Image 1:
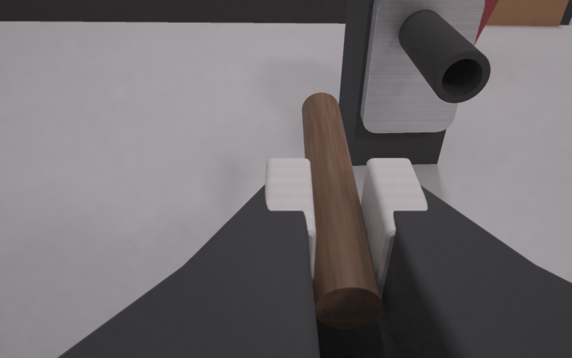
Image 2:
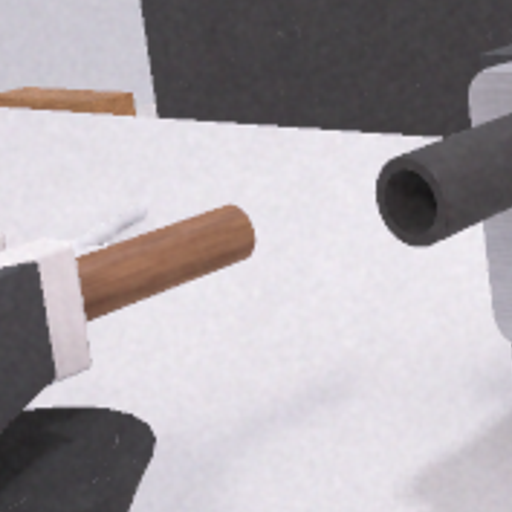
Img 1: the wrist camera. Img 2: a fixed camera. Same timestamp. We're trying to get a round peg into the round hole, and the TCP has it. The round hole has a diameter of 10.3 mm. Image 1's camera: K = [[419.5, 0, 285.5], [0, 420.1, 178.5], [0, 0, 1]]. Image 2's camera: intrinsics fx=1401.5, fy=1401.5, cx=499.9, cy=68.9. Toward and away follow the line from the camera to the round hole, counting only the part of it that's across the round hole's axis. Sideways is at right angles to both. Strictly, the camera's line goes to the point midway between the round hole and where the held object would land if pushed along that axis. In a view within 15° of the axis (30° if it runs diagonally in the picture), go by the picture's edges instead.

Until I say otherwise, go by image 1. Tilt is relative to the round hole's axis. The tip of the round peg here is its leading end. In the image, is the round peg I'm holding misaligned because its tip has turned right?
Yes
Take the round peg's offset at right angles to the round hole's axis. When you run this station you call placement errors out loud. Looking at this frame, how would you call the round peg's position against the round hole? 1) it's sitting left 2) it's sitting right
1
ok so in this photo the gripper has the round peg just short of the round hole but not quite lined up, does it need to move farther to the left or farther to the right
farther to the right
